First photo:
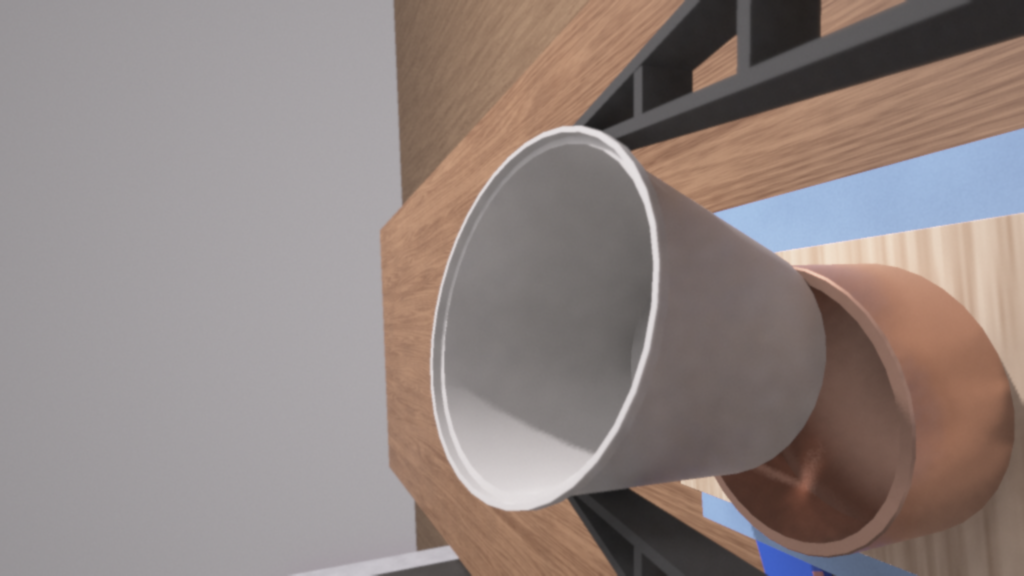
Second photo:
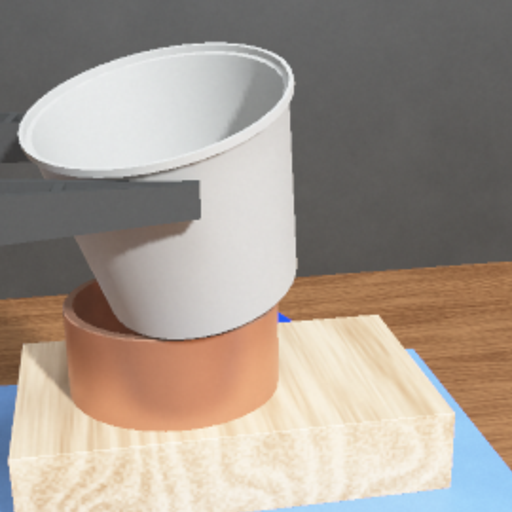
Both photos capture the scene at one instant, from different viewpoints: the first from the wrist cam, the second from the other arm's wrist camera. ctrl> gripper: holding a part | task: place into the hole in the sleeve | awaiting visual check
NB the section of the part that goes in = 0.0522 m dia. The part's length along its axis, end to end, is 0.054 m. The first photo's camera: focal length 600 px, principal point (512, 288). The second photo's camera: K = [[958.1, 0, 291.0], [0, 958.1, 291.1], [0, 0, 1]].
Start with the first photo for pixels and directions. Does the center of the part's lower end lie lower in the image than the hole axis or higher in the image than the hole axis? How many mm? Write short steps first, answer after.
Leading end at (713, 354), hole at (776, 405)
Gap along the axis ≈ 9.3 mm
Pushed straight in, it lands at (745, 351)
Its miss has a component of 57.3 px up in the image
Scale that way ≈ 4.53 px/mm
Offset = 57.3 / 4.53 = 12.6 mm
Final answer: higher, 12.6 mm
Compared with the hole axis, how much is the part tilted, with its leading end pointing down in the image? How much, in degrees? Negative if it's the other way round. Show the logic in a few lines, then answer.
Leading end at (713, 354)
50 mm back along its center line: (535, 313)
If it were straight, that would be at (506, 371)
The difference has a component of 49.0 px up in the image
At about 5.25 px/mm, that's 49.0 / 5.25 = 9.3 mm
Its rear end leans asin(9.3 / 50) = 11° that way, so its leading end points down in the image
Final answer: +11
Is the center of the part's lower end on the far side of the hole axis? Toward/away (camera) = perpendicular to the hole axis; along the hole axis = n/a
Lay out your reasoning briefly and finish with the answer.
The first photo: leading end at (713, 354), hole at (776, 405)
The second photo: leading end at (203, 278), hole at (171, 297)
Let g be the gap along the axis, d the offset away from the first photo's camera, and s the offset downward in the first photo
s ≈ -12.7 mm
In the first photo it looks 10.6 mm out along the axis: 0.73 g + 0.68 d + 0.04 s = 10.6
In the second photo it looks 9.0 mm across the axis (right is positive): 0.98 d - 0.22 s = 9.0
Solving: g = 9.3 mm, d = 6.3 mm
Final answer: yes
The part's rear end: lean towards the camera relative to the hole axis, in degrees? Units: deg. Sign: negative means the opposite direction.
+14
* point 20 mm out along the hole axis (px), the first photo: (701, 415)
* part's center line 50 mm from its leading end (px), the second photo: (159, 114)
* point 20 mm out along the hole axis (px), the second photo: (168, 231)
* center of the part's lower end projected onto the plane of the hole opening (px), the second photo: (204, 310)
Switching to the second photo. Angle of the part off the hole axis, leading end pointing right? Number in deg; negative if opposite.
+11
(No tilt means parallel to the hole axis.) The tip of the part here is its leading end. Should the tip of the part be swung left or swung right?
It should be swung left.
